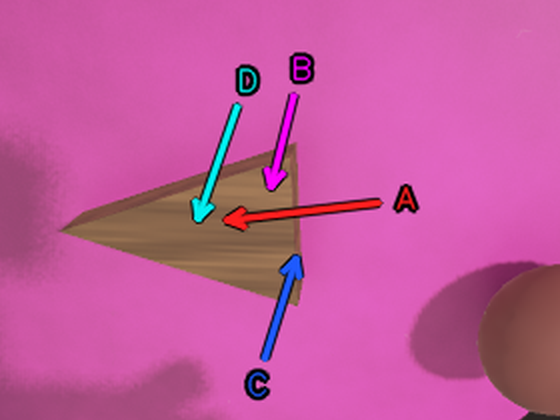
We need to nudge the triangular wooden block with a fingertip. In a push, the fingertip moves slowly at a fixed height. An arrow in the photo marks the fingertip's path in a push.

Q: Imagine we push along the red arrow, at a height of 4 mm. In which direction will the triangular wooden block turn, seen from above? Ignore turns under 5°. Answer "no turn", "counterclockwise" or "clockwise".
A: no turn
